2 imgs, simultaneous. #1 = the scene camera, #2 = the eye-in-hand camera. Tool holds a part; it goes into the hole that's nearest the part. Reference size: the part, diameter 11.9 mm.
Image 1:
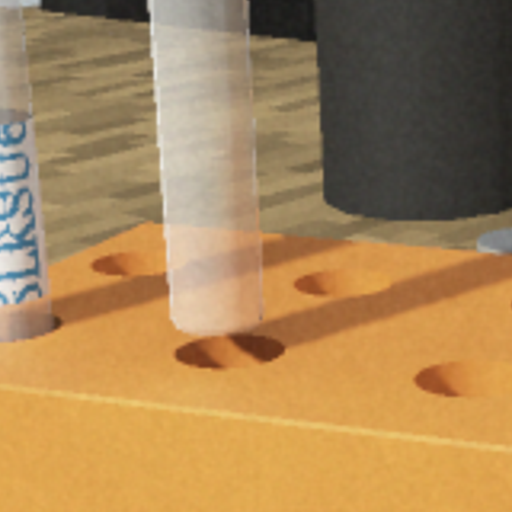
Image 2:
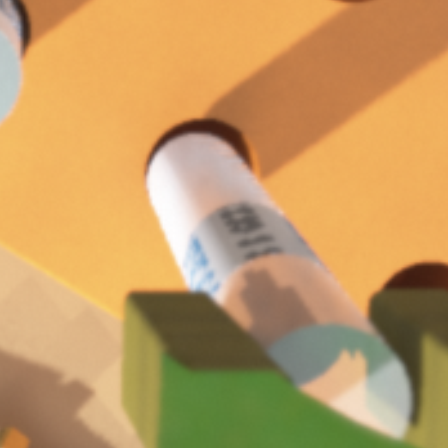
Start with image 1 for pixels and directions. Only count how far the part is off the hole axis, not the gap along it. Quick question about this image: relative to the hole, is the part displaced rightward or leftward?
It's displaced leftward.
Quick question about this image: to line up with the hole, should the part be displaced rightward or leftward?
It should be displaced rightward.
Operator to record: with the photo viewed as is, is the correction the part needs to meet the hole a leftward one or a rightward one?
Rightward
